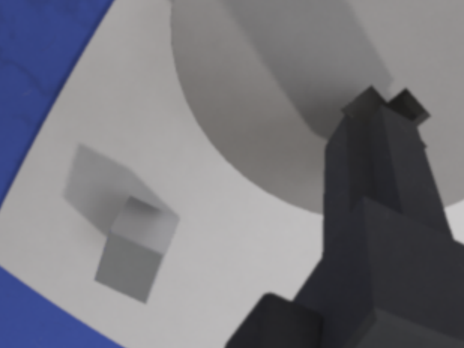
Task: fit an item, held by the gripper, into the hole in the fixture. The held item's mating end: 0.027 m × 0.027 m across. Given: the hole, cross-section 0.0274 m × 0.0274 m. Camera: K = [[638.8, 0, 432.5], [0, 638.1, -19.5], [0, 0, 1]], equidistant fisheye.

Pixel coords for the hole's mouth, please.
x=384, y=128
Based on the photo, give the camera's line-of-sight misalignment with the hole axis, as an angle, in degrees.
23
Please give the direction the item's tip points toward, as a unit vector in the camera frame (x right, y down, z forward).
[-0.14, -0.16, 0.98]
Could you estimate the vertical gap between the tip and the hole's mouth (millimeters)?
10.7
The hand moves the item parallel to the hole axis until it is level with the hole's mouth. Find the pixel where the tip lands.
x=373, y=136
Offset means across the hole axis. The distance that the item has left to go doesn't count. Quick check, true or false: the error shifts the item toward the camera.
False
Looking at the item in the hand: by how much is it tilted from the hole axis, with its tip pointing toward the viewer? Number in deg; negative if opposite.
0
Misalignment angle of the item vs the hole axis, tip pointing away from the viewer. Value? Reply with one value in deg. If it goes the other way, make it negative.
0
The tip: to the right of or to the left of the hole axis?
left
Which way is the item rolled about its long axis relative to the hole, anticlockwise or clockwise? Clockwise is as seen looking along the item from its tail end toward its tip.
anticlockwise
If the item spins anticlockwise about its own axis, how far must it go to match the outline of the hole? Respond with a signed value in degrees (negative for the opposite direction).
-19
